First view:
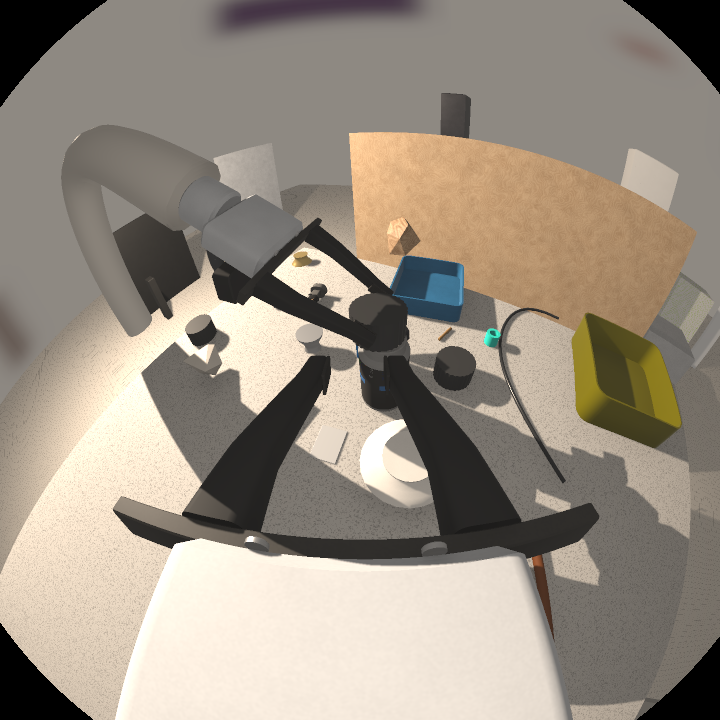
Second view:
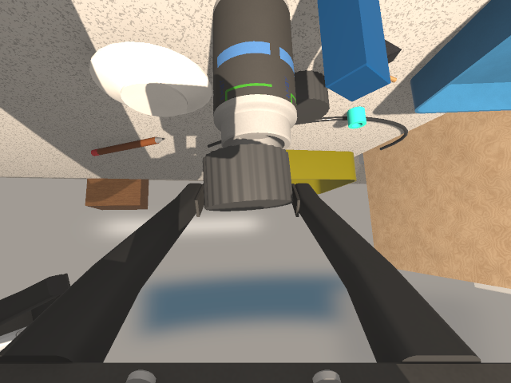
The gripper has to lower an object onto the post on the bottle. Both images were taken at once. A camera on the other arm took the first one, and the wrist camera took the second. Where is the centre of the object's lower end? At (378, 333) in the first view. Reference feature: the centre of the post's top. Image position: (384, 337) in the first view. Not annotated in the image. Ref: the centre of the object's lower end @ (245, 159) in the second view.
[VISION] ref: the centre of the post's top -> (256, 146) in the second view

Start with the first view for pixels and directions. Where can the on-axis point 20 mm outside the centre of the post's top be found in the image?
(384, 320)
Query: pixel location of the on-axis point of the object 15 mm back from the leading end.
(378, 319)
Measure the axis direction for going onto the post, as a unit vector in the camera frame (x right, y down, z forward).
[0.04, 0.66, 0.75]
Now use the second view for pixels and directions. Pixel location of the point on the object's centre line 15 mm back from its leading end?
(247, 184)
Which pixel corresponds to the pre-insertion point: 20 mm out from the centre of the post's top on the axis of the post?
(257, 178)
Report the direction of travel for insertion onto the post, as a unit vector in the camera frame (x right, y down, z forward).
[-0.04, -0.99, 0.17]
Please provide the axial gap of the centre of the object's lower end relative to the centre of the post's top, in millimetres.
9 mm
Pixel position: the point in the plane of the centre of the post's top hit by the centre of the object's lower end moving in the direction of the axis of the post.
(245, 144)
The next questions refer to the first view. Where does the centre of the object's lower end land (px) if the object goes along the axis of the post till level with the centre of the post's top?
(378, 340)
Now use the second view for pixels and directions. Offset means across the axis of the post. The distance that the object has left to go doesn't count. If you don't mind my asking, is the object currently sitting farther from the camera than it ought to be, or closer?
closer
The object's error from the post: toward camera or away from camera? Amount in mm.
Toward camera, 4 mm.
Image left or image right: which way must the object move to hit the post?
Image right
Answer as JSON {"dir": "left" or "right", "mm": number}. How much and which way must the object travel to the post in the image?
{"dir": "right", "mm": 6}
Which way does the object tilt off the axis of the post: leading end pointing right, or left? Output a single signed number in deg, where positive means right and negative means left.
-2.5
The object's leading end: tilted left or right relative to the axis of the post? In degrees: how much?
Left, 2.5°
